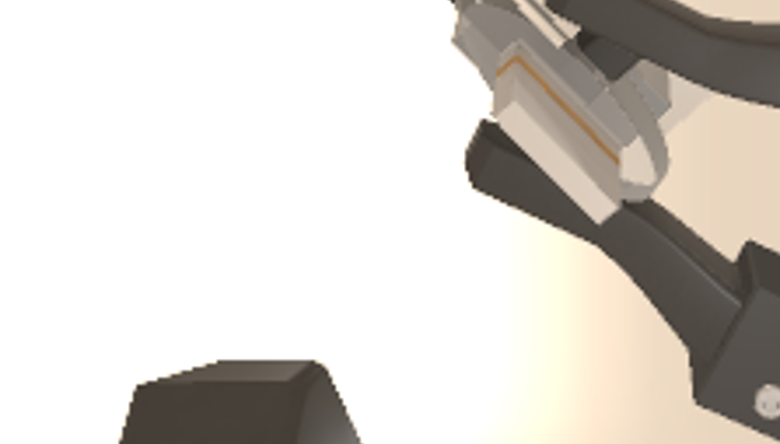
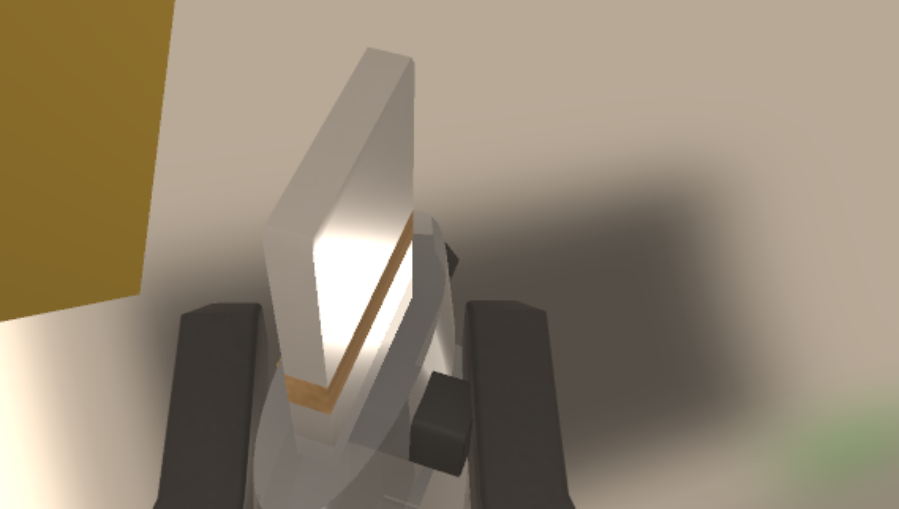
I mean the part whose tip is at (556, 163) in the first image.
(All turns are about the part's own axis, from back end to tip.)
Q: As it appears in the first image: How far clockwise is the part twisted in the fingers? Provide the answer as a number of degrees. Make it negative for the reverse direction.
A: 21.1
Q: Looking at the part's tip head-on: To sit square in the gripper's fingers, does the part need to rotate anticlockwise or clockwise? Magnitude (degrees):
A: 21.1 degrees anticlockwise
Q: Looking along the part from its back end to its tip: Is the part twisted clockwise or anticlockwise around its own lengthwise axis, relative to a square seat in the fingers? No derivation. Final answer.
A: Anticlockwise
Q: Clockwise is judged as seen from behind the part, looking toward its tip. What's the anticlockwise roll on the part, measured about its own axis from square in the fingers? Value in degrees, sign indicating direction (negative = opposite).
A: 21.1
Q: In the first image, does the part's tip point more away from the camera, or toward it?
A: Toward
